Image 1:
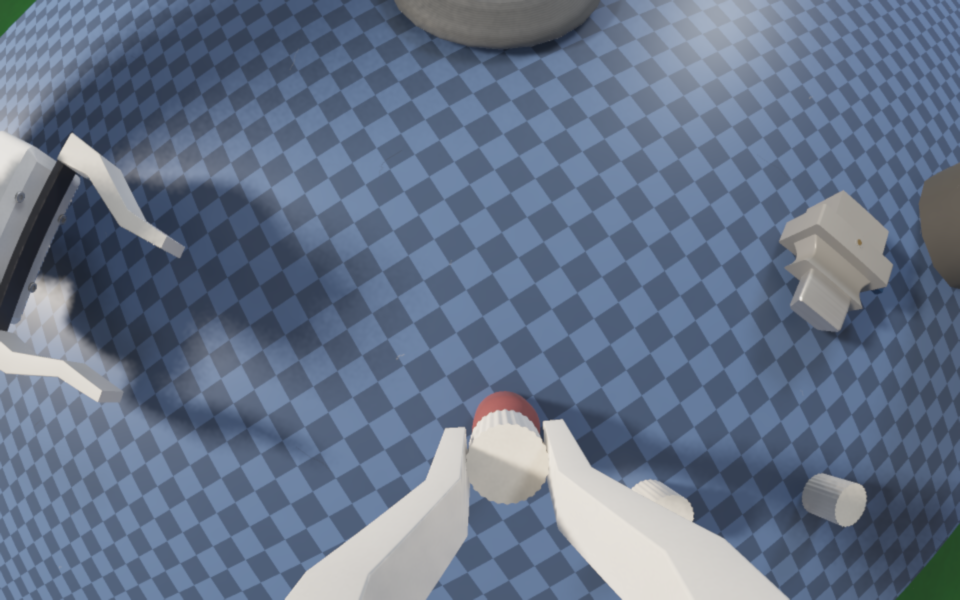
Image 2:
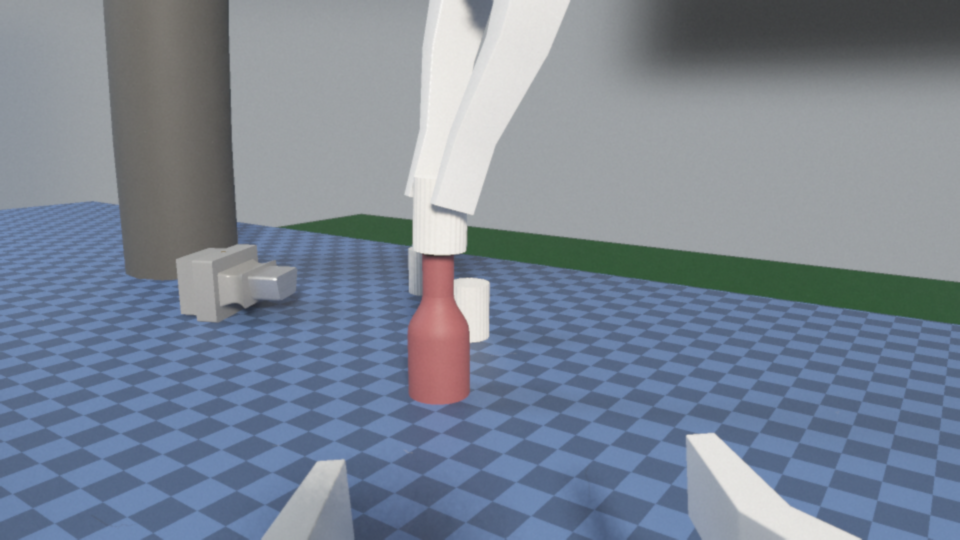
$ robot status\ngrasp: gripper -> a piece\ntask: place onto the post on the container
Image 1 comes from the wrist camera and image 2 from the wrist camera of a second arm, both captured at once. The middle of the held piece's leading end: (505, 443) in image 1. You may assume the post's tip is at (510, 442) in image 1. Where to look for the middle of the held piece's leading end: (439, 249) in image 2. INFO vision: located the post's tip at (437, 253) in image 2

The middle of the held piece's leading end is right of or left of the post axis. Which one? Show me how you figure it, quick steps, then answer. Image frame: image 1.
Leading end at (505, 443), post at (510, 442)
Gap along the axis ≈ 1.6 mm
Pushed straight on, it lands at (504, 442)
Its miss has a component of 5.7 px left
Scale that way ≈ 3.75 px/mm
Offset = 5.7 / 3.75 = 1.5 mm
So: Left
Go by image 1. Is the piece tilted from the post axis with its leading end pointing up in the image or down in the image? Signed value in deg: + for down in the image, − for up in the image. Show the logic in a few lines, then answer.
Leading end at (505, 443)
20 mm back along its center line: (506, 460)
If it were straight, that would be at (508, 457)
The difference has a component of 2.5 px down in the image
At about 4.32 px/mm, that's 2.5 / 4.32 = 0.6 mm
Its back end leans asin(0.6 / 20) = 2° that way, so its leading end points up in the image
So: -2
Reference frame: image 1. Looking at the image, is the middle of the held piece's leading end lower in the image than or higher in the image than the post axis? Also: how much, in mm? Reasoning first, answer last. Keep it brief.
Leading end at (505, 443), post at (510, 442)
Gap along the axis ≈ 1.6 mm
Pushed straight on, it lands at (504, 442)
Its miss has a component of 0.1 px down in the image
Scale that way ≈ 3.66 px/mm
Offset = 0.1 / 3.66 = 0.0 mm
So: 0.0 mm
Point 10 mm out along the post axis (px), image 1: (512, 448)
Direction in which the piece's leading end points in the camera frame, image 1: [0.03, 0.10, 0.99]
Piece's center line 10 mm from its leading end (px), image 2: (440, 220)
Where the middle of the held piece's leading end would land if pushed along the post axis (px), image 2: (439, 253)
